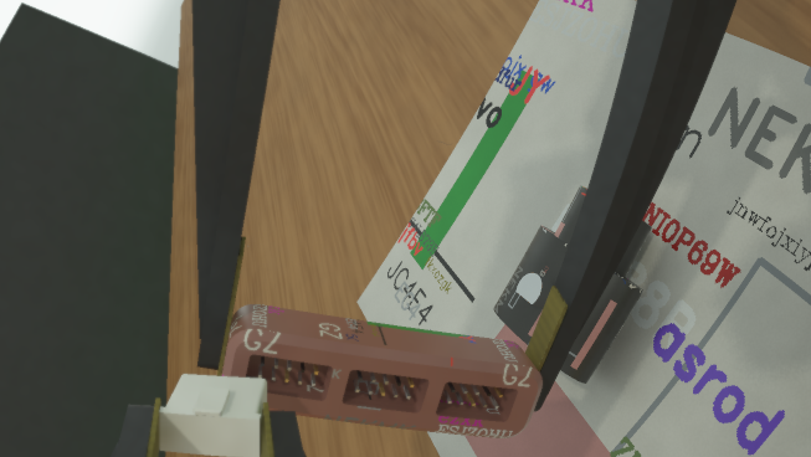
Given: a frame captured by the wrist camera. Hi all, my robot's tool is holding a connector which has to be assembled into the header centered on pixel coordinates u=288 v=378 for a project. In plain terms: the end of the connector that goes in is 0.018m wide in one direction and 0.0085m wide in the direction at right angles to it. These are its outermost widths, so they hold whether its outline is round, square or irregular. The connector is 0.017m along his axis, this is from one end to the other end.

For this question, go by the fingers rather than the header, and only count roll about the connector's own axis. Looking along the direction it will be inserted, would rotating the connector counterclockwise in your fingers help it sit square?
No
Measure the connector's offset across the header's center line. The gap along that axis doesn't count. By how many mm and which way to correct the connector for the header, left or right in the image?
13 mm right
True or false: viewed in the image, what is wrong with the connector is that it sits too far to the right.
False
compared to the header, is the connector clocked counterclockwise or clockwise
counterclockwise
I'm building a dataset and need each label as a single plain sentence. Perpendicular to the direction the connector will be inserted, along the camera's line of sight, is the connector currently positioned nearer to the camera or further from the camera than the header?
It is positioned further from the camera.
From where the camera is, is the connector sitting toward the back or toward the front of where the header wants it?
back
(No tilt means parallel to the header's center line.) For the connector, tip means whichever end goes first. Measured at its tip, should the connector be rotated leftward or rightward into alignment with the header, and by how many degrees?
Leftward, 6.5°
